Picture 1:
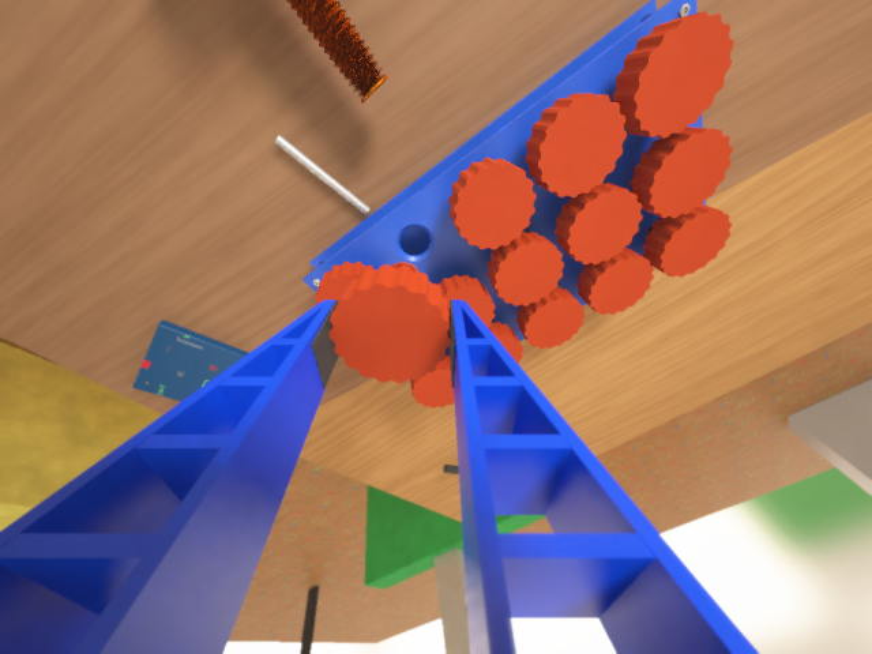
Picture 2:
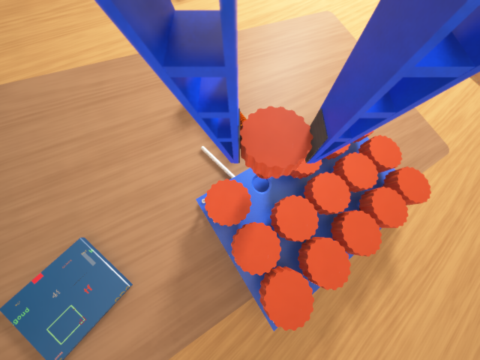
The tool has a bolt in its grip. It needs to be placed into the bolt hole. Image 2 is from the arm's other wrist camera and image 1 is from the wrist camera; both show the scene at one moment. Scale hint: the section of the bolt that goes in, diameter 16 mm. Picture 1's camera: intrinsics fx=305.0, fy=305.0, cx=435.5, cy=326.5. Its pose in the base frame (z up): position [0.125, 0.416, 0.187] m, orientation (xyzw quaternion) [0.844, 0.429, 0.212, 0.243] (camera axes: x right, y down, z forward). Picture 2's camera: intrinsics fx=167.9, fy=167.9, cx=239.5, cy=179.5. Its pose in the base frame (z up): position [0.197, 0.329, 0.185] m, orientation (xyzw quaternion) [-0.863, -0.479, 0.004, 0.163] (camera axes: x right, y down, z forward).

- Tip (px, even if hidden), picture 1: (403, 278)
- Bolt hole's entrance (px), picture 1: (415, 243)
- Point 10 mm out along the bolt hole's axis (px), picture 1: (417, 250)
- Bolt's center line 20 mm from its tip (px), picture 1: (399, 299)
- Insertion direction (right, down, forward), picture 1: [-0.15, -0.59, 0.79]
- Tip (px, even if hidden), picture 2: (264, 170)
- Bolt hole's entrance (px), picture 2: (261, 183)
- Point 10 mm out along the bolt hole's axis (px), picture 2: (264, 180)
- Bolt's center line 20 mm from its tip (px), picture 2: (268, 158)
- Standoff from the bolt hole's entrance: 39.5 mm
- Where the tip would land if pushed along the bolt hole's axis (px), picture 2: (253, 183)
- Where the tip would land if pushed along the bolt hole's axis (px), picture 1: (398, 244)
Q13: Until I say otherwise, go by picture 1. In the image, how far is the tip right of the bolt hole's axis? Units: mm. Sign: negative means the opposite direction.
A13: -8.9
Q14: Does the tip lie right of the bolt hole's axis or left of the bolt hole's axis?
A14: Left
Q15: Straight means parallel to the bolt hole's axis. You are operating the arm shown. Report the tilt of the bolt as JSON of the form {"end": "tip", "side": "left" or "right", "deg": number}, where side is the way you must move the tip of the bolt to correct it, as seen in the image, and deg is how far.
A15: {"end": "tip", "side": "left", "deg": 8.0}
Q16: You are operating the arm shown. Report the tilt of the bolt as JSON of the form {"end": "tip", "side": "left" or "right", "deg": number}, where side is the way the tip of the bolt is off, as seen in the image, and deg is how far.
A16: {"end": "tip", "side": "right", "deg": 8.0}
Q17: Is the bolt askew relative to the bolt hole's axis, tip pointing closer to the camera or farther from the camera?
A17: Farther
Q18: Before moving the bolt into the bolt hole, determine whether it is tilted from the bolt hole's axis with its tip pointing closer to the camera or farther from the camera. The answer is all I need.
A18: Farther
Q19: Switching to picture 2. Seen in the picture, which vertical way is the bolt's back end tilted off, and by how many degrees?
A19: Up, 3.4°
